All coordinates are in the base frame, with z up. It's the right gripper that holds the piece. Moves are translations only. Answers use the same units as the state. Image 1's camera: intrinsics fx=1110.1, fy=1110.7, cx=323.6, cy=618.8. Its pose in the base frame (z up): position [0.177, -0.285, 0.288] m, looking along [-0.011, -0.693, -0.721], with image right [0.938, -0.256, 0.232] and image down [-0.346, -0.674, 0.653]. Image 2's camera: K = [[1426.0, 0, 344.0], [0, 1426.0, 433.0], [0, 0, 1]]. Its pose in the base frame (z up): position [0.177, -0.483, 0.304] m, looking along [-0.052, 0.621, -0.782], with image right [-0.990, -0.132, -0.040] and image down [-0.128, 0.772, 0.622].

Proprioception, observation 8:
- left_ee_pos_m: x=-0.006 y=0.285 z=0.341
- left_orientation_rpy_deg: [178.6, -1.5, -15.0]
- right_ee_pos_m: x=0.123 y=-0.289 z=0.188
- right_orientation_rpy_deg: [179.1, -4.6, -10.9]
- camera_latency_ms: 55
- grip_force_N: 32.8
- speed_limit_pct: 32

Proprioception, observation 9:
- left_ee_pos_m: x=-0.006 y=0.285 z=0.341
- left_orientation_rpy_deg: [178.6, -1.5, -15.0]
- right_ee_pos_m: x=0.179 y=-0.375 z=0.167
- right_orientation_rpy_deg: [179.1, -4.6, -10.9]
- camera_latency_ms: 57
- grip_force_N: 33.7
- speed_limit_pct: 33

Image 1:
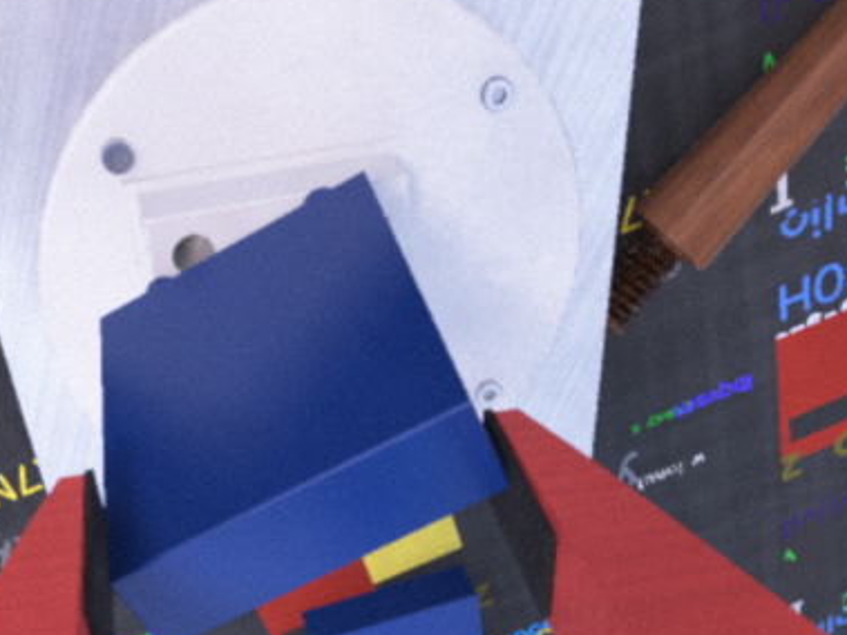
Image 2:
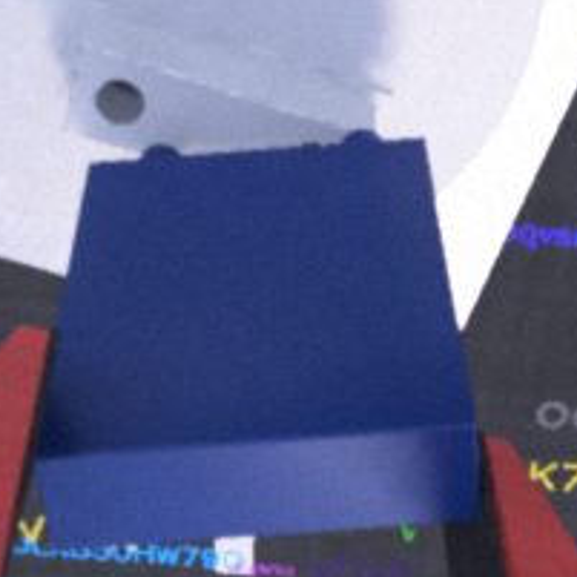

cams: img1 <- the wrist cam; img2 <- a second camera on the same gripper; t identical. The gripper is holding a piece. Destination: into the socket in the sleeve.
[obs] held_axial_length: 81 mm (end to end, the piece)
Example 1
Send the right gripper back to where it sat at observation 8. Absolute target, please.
x=0.123 y=-0.289 z=0.188

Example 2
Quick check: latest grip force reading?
33.7 N

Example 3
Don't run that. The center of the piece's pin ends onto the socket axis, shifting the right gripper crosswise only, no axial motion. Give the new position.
x=0.186 y=-0.377 z=0.167
